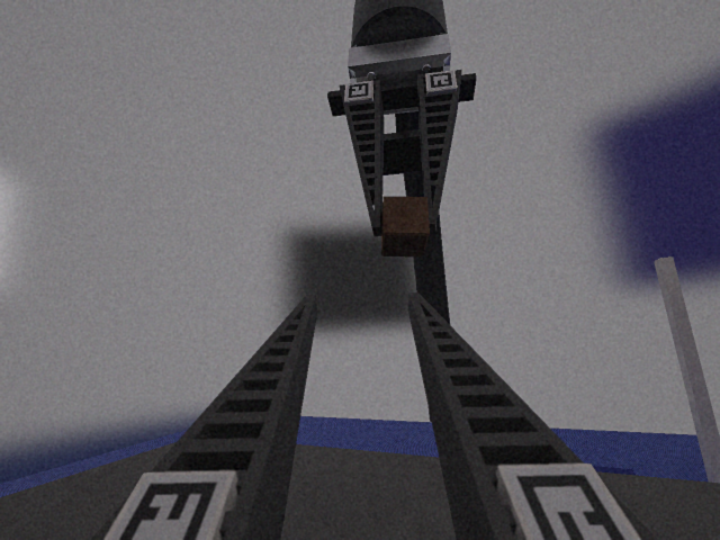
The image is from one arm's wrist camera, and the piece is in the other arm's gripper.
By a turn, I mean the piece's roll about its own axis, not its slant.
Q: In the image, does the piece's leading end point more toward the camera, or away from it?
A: Toward

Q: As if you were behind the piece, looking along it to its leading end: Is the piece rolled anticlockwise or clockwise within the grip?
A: Anticlockwise
